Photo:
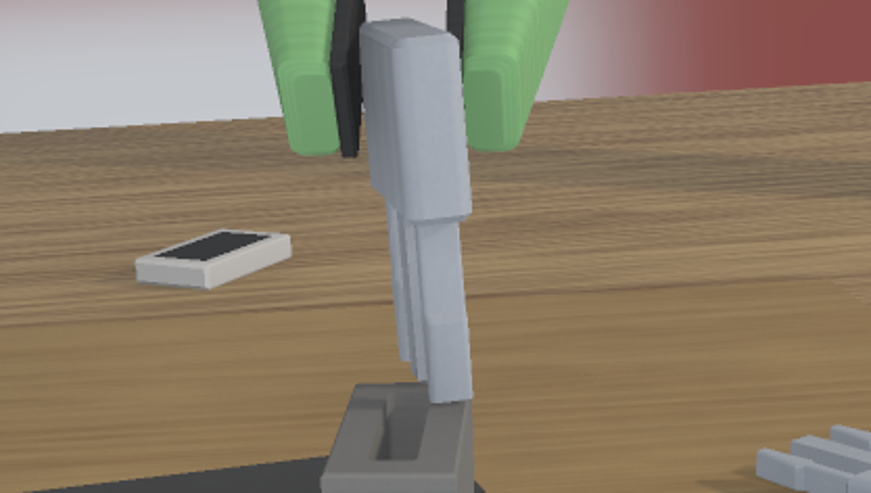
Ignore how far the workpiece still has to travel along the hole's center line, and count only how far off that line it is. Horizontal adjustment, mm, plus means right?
-4.4 mm

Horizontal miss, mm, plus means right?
4.4 mm

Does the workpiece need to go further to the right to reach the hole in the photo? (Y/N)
N

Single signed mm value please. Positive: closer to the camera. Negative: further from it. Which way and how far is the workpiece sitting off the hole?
-19.1

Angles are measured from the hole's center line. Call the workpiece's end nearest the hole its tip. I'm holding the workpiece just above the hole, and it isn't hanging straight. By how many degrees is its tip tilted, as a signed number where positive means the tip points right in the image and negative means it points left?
3°

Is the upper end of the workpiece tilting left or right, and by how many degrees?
Left, 3 degrees

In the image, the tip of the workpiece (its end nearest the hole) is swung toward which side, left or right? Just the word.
right
